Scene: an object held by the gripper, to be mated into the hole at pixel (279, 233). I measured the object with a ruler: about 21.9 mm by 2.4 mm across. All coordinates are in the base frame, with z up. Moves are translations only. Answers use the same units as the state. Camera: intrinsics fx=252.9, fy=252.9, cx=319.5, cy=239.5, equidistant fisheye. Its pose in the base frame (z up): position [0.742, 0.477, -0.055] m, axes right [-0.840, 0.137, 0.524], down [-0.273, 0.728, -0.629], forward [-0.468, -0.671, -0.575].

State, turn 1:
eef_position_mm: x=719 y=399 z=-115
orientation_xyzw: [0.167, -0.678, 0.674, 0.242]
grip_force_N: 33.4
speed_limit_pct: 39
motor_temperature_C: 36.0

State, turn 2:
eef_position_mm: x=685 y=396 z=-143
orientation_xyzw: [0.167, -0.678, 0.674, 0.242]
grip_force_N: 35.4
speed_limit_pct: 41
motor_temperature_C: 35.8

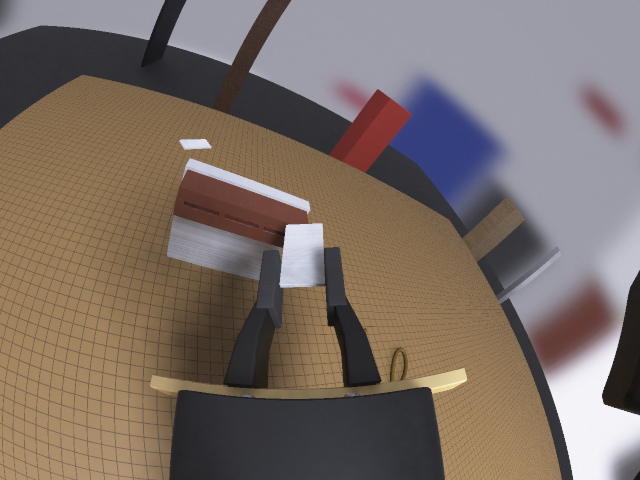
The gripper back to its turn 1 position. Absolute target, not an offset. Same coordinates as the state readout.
x=719 y=399 z=-115

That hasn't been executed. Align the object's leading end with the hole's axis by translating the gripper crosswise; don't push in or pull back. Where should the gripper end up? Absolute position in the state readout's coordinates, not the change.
x=693 y=396 z=-161
